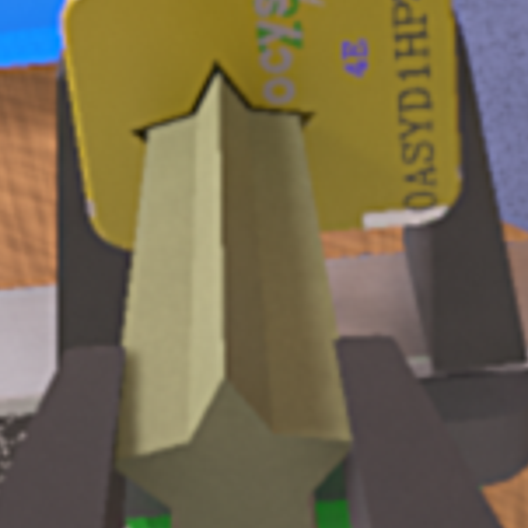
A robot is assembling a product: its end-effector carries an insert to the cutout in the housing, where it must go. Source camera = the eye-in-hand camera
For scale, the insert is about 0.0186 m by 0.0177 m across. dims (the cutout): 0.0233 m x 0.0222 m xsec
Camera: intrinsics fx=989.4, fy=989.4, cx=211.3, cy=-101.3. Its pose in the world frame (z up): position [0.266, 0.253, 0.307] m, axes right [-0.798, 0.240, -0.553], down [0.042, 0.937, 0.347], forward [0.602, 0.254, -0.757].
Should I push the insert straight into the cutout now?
Yes. It's lined up and straight, so guide it straight in.

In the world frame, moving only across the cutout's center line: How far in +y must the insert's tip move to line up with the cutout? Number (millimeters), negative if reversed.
0.7

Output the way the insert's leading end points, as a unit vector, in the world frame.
[0.57, 0.00, -0.82]

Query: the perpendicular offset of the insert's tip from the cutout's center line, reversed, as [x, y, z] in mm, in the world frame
[0.2, 0.7, 0.1]
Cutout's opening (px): (225, 149)
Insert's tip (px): (226, 144)
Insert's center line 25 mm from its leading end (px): (230, 268)
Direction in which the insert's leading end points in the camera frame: [0.00, -0.26, 0.97]
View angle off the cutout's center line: 29°
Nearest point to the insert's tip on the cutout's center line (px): (225, 149)
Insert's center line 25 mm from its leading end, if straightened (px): (230, 269)
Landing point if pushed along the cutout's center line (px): (226, 144)
